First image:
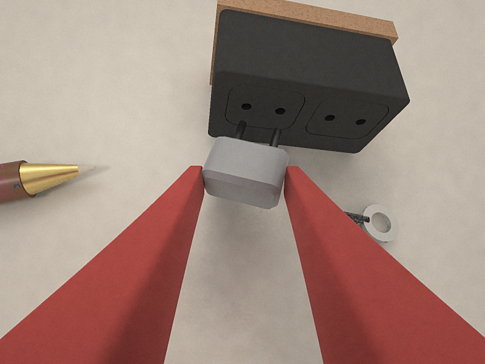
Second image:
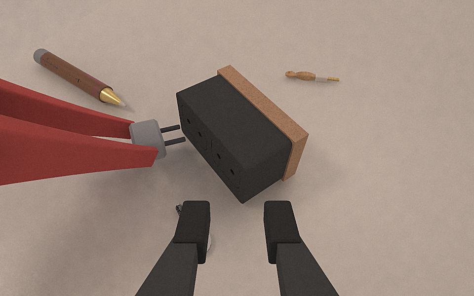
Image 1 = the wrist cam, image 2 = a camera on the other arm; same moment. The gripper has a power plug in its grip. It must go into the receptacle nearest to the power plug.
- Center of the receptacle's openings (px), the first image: (263, 109)
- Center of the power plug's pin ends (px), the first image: (260, 126)
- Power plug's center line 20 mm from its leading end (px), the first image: (251, 155)
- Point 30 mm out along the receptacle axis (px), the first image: (264, 156)
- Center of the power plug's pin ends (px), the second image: (182, 132)
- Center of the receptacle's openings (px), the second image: (194, 127)
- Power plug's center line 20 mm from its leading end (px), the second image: (159, 137)
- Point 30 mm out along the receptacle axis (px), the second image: (164, 142)
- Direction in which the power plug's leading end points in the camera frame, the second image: [0.93, -0.24, 0.29]
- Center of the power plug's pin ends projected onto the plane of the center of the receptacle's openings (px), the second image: (193, 127)
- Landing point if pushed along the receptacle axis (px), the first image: (260, 110)
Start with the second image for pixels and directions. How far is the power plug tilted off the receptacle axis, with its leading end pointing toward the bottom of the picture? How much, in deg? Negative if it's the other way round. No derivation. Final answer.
13
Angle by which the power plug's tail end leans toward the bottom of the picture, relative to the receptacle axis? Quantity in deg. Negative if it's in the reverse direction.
-13
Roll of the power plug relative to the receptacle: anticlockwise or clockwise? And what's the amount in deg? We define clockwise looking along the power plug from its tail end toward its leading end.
11° anticlockwise
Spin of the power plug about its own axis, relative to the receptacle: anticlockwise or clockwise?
Anticlockwise
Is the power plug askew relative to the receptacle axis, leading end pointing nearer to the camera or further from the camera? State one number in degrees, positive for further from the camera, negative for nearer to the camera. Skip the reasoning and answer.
-8
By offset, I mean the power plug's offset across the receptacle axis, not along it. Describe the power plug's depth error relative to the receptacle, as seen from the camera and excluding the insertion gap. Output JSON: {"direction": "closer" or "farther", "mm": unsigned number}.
{"direction": "farther", "mm": 1.7}
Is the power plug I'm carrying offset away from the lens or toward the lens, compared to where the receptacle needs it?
It's offset away from the lens.
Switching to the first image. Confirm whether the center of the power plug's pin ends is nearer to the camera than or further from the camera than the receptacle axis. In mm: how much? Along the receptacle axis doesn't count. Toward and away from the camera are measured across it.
0.3 mm further
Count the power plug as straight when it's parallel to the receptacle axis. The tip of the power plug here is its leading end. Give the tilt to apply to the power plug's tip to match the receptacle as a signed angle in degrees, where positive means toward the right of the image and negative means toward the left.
-14°
